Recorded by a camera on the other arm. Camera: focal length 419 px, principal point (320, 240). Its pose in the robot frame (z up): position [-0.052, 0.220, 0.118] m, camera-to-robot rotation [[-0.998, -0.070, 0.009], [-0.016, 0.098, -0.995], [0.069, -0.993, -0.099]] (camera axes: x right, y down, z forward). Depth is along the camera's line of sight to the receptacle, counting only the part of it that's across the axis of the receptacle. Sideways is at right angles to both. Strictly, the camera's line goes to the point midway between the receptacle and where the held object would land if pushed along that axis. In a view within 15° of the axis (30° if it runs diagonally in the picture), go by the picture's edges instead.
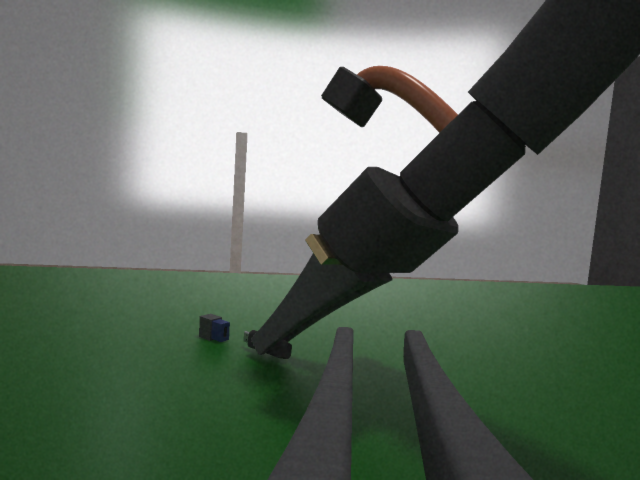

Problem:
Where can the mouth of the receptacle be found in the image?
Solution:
(225, 332)

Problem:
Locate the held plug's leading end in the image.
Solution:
(244, 336)

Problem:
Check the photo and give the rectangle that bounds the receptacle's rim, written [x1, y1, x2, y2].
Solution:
[223, 326, 226, 337]

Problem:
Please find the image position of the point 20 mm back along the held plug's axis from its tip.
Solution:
(263, 342)

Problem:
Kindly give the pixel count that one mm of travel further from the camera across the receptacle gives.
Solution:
0.9

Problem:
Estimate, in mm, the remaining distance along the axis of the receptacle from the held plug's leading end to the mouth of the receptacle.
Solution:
17.1 mm

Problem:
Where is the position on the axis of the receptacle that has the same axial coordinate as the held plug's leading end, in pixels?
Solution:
(240, 337)

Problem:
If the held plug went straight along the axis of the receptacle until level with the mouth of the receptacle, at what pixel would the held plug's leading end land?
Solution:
(229, 330)

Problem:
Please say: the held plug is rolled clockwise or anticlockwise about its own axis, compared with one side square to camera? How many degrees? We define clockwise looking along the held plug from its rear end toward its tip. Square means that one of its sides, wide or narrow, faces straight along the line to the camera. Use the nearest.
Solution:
Can't tell exactly from this view: probably between 17 degrees anticlockwise and 48 degrees anticlockwise. I'd look again from closer, or from another side.

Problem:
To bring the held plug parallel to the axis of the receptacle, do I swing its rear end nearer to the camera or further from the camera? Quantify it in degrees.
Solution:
0 degrees

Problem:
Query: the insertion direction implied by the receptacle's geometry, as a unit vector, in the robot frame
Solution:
[0.82, -0.57, 0.00]

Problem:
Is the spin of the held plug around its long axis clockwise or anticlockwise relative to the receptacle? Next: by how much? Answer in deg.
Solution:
Unclear from this view: probably between 24 degrees clockwise and 8 degrees anticlockwise. A closer look or another angle would help.

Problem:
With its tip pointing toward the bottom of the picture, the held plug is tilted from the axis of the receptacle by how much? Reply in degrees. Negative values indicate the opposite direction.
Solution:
0

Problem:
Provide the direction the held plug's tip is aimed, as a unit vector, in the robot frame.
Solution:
[0.82, -0.57, 0.00]

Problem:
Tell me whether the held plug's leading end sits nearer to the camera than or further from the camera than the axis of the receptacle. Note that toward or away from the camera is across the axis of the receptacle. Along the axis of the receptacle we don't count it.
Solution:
further

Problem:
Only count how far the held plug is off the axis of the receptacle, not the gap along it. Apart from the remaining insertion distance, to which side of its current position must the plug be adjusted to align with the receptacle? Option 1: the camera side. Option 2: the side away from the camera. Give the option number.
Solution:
1
